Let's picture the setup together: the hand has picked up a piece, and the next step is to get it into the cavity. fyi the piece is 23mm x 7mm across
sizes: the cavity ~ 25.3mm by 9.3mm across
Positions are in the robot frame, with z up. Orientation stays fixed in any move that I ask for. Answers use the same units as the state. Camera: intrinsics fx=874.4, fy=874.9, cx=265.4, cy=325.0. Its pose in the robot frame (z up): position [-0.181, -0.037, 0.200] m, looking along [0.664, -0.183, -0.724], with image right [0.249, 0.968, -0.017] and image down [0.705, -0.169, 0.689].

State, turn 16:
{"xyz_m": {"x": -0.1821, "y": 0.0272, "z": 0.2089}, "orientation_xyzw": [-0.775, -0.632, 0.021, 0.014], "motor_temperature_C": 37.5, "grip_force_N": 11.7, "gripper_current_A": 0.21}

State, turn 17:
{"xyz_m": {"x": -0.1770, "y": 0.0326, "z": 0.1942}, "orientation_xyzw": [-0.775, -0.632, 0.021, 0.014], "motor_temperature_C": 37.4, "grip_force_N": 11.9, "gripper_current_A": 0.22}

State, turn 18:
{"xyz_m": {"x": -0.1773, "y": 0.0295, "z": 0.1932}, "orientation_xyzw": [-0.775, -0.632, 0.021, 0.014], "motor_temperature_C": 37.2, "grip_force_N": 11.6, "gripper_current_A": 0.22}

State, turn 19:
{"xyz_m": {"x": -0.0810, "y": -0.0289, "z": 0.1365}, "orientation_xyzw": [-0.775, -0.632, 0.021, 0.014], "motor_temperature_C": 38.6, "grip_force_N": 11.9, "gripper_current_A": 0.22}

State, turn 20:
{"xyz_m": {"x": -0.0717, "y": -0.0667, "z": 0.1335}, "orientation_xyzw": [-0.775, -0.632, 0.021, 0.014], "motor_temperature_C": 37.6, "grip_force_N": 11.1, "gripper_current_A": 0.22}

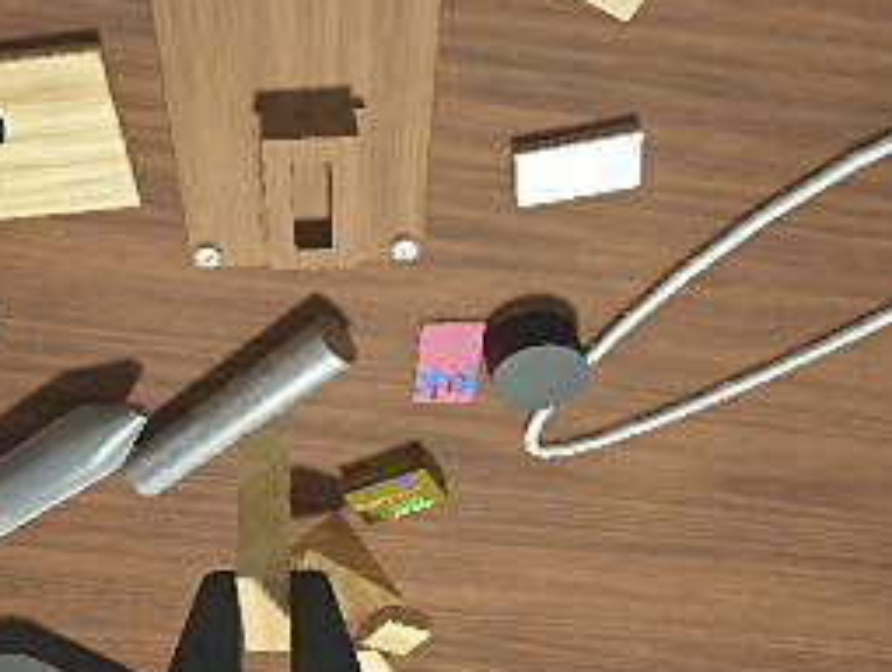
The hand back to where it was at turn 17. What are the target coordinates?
{"x": -0.1770, "y": 0.0326, "z": 0.1942}

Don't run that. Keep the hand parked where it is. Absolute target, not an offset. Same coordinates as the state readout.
{"x": -0.0717, "y": -0.0667, "z": 0.1335}

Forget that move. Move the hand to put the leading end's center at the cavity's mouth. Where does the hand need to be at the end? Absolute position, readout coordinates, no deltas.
{"x": -0.0610, "y": -0.0596, "z": 0.0489}

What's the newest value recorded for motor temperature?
37.6 C
